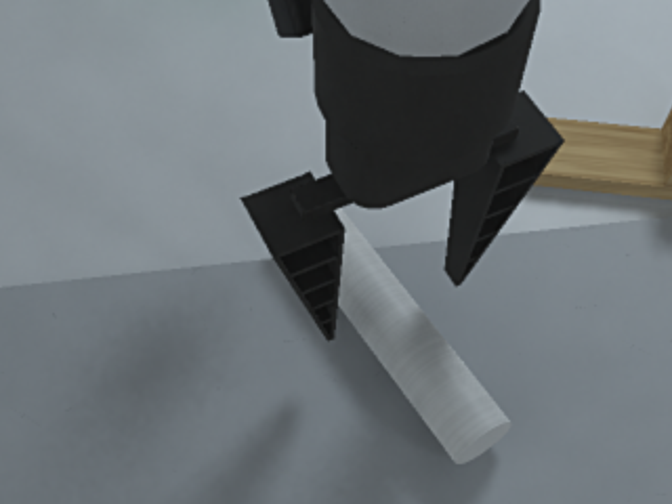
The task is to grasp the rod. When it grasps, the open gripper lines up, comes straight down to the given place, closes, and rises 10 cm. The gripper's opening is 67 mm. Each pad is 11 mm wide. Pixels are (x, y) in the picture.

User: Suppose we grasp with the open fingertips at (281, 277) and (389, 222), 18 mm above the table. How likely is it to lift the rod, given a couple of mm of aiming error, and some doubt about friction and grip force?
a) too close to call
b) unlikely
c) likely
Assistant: c
